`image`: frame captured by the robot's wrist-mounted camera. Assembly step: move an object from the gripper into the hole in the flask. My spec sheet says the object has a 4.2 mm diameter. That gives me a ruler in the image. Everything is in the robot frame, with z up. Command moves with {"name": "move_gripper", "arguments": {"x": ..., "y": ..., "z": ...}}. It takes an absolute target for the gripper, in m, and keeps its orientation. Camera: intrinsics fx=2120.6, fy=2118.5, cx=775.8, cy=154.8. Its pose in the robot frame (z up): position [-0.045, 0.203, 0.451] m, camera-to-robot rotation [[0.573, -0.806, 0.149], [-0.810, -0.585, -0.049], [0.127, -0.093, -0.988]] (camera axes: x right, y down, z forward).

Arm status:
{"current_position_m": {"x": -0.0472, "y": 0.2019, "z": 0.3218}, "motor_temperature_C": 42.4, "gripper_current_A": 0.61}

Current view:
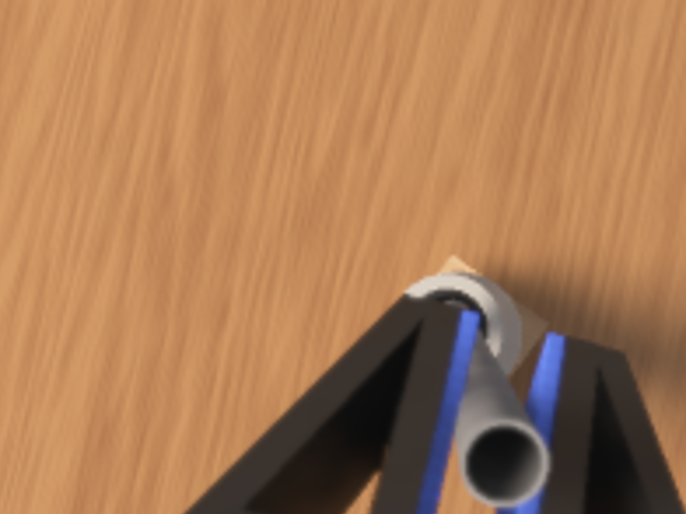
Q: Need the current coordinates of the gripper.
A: {"x": -0.0472, "y": 0.2019, "z": 0.3218}
